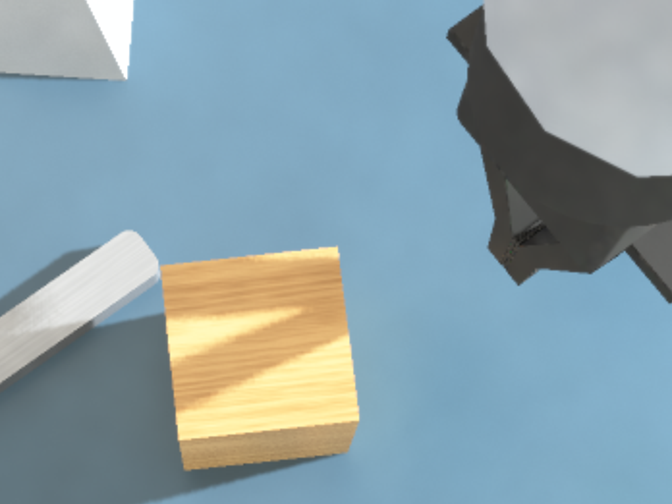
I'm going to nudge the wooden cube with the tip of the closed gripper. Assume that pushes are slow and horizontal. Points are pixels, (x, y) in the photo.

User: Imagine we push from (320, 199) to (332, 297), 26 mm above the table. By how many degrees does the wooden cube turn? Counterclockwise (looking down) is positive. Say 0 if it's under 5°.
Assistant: -23
